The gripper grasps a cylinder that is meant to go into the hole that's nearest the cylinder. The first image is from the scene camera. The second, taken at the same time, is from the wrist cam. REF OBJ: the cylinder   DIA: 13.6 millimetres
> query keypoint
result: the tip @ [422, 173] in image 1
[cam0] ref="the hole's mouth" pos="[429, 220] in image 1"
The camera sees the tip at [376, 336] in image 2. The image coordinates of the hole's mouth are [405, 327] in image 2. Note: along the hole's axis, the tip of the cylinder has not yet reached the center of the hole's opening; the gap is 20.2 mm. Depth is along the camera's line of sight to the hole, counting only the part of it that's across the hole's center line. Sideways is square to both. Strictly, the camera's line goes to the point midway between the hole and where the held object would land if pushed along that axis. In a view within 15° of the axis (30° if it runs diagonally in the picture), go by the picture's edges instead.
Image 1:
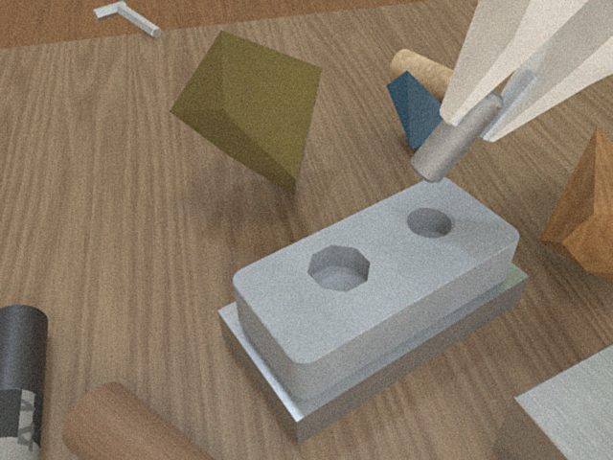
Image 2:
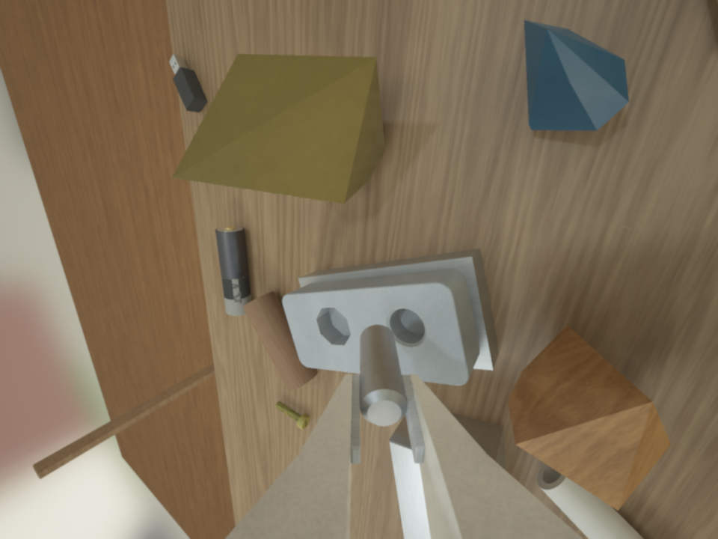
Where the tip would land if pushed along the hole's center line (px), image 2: [399, 316]
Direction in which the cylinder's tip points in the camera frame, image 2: [0.00, -0.36, 0.93]
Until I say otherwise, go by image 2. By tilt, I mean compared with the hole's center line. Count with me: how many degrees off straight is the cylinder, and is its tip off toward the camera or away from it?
18.7 degrees, away from the camera.
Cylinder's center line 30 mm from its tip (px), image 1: [476, 108]
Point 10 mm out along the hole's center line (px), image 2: [395, 337]
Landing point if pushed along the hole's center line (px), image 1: [416, 214]
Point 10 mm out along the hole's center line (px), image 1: [432, 200]
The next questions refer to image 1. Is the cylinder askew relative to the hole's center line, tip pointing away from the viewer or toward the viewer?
Toward
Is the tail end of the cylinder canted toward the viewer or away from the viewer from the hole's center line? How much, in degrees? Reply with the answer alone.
Away, 16.3 deg
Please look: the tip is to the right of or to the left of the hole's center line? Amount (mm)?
Left, 5.3 mm
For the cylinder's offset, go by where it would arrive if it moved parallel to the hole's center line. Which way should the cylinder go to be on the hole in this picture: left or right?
right
